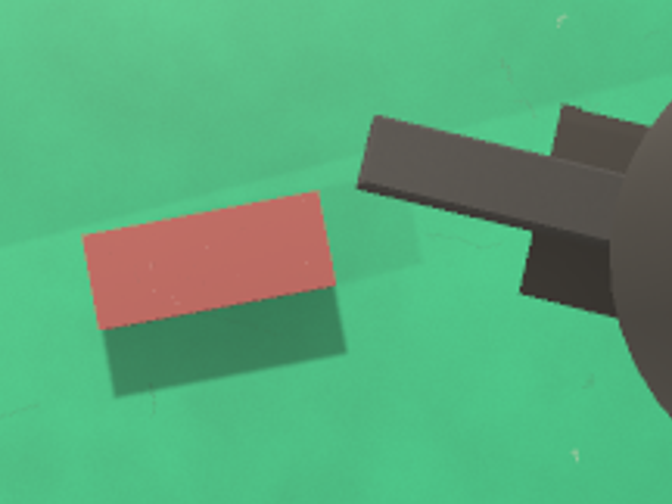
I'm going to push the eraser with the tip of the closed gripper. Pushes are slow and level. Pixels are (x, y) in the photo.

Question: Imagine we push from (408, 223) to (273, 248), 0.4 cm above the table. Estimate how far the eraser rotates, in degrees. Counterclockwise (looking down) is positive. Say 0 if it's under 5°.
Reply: 0
